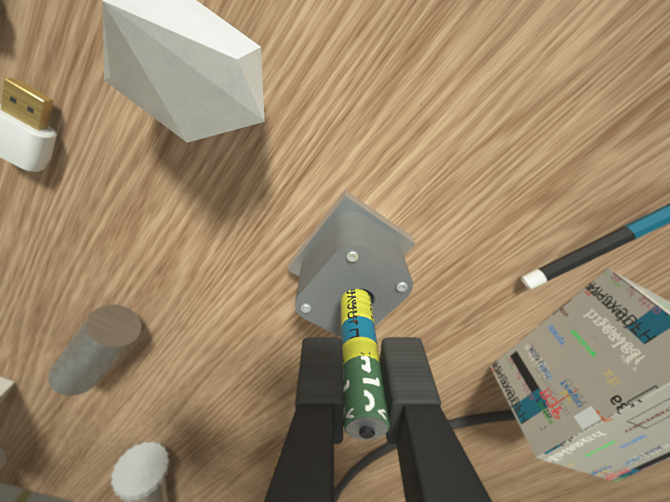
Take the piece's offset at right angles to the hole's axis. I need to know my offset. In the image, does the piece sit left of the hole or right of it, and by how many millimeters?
Left of it, 1.5 mm
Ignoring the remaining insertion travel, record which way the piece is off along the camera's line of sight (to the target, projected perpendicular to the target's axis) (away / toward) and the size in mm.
Toward, 7.5 mm
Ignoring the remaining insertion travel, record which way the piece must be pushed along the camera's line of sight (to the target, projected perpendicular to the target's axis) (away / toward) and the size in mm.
Away, 7.5 mm
